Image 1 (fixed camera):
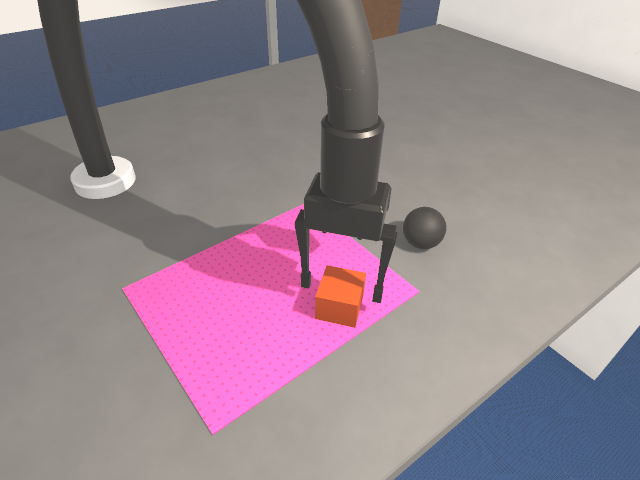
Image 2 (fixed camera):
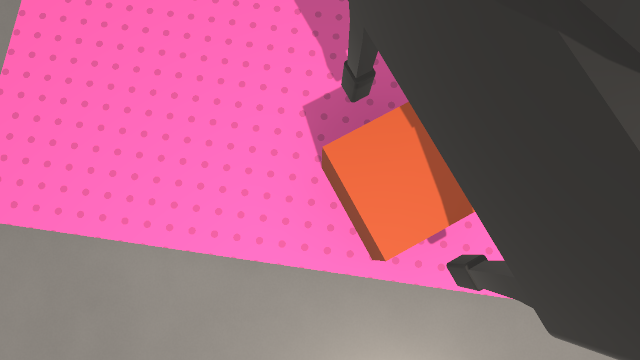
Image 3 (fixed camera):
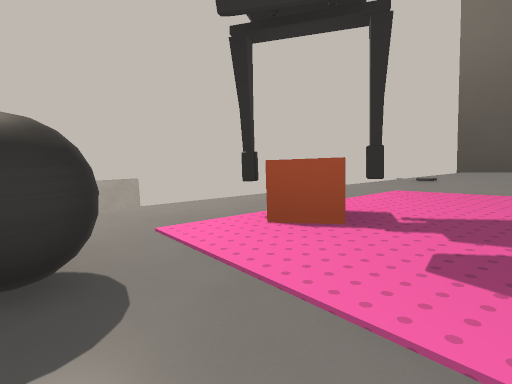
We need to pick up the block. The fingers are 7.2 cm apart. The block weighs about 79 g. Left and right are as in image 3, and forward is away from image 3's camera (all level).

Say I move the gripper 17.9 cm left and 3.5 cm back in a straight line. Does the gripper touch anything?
Yes.
